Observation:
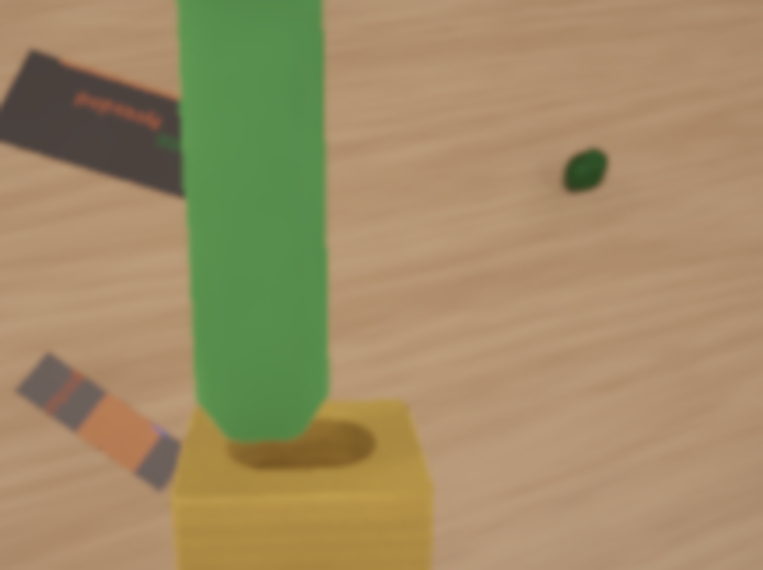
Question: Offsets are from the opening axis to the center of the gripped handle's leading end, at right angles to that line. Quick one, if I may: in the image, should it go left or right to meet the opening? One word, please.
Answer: right
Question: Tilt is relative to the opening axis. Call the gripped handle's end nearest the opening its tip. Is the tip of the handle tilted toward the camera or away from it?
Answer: toward
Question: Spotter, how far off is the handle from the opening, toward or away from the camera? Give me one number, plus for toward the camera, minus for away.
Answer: +4 mm
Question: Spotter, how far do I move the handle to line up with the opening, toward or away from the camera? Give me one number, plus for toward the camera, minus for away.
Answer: -4 mm
